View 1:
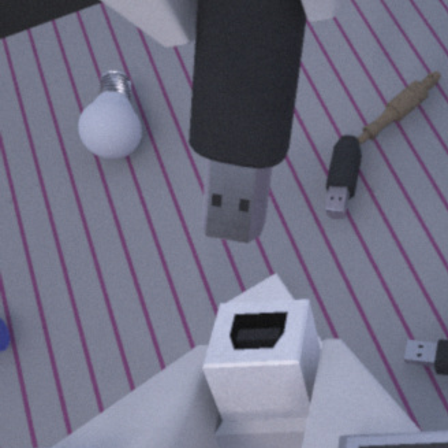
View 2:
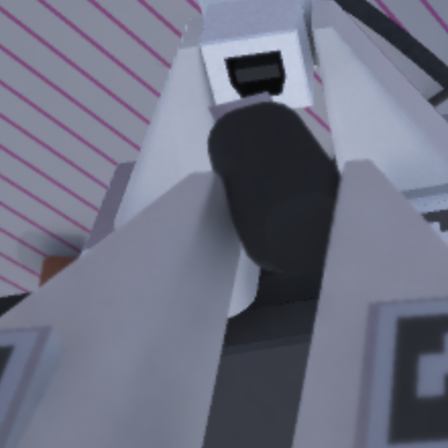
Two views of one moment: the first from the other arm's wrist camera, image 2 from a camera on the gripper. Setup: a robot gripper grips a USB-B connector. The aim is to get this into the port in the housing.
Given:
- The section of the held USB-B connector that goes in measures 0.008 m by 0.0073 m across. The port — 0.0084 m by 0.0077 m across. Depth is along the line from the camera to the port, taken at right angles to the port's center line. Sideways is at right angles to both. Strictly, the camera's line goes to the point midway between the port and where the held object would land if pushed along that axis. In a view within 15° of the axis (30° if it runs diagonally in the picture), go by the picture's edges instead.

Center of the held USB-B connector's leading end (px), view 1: (232, 229)
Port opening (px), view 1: (257, 330)
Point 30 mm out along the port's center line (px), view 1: (207, 162)
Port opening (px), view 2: (257, 76)
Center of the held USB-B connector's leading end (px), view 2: (243, 124)
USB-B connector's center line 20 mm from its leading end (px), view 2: (270, 172)
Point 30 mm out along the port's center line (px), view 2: (243, 194)
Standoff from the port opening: 17 mm
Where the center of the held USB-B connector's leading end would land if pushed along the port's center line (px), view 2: (251, 61)
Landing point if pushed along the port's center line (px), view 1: (258, 318)

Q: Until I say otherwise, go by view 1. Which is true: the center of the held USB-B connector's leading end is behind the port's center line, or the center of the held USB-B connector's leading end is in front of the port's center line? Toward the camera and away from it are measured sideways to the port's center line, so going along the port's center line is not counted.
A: Behind

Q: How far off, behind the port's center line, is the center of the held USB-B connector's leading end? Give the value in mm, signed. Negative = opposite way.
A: 3

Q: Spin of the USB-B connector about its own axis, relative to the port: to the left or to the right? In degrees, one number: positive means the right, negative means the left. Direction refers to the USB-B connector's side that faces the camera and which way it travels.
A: 0

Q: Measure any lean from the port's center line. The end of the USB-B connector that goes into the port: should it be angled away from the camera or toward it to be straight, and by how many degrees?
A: Away from the camera, 6°

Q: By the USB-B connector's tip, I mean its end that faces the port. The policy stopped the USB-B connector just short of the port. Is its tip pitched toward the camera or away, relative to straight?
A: Its tip is pitched toward the camera.

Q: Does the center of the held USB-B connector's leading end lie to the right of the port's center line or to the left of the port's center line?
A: Right

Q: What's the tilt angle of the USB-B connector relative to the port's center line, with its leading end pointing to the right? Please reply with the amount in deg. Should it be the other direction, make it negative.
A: -19

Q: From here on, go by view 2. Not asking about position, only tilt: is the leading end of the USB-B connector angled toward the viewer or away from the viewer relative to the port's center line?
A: Away

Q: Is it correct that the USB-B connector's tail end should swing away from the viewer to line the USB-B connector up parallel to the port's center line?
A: Yes
